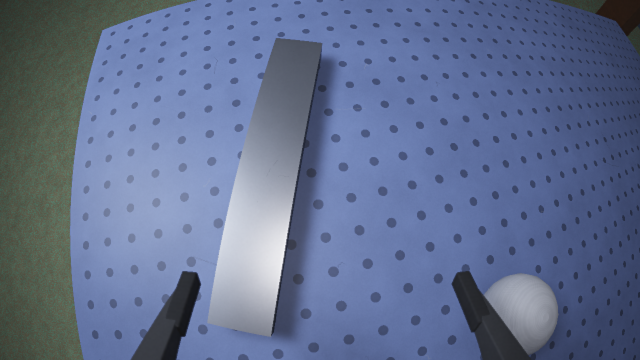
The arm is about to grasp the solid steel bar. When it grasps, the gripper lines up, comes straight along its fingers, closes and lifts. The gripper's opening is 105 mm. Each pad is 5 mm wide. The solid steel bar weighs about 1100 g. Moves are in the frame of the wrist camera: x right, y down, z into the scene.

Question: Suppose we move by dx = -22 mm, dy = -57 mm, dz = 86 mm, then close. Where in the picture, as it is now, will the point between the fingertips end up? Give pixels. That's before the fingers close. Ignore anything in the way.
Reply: [292, 154]

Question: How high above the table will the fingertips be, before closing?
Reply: 8 mm

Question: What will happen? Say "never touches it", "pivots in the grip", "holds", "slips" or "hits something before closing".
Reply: holds
